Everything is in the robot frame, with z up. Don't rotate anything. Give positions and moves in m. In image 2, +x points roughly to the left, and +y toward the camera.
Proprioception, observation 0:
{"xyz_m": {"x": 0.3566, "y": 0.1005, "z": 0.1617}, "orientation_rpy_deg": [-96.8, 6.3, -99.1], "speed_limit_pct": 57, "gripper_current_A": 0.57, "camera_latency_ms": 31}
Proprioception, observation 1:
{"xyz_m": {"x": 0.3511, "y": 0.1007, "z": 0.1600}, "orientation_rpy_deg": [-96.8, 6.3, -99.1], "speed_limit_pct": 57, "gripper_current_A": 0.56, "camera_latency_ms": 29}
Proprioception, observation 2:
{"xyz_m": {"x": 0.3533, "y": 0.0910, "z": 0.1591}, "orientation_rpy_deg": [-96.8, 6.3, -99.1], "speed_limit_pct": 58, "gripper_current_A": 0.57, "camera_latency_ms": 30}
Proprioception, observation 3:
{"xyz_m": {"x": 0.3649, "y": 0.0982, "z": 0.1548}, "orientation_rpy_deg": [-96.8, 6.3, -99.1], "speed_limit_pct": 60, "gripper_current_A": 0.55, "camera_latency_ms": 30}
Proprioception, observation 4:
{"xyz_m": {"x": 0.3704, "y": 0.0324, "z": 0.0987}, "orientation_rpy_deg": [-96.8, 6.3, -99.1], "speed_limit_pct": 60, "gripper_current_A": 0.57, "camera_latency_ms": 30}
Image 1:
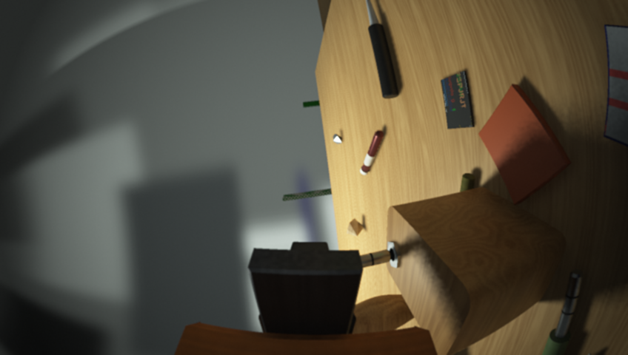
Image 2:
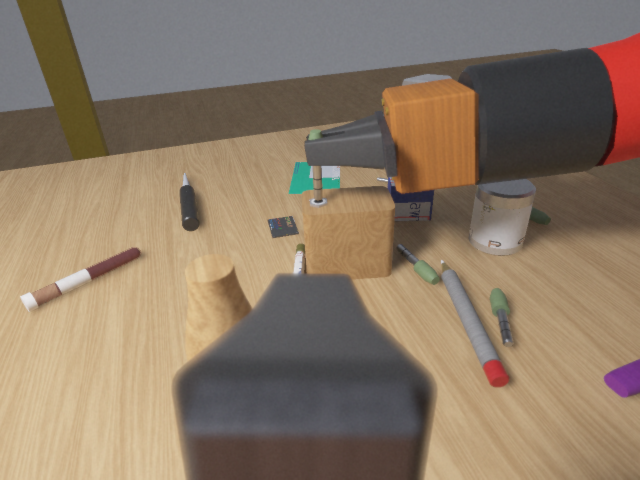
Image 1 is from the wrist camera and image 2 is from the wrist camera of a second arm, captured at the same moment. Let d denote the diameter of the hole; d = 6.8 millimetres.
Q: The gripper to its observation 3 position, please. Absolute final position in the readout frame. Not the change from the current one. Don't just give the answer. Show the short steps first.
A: Now at {"x": 0.3704, "y": 0.0324, "z": 0.0987}
Move by {"x": -0.0055, "y": 0.0658, "z": 0.0561}
x: 0.3704 - 0.0055 = 0.3649
y: 0.0324 + 0.0658 = 0.0982
z: 0.0987 + 0.0561 = 0.1548
Answer: {"x": 0.3649, "y": 0.0982, "z": 0.1548}
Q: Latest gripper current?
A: 0.57 A
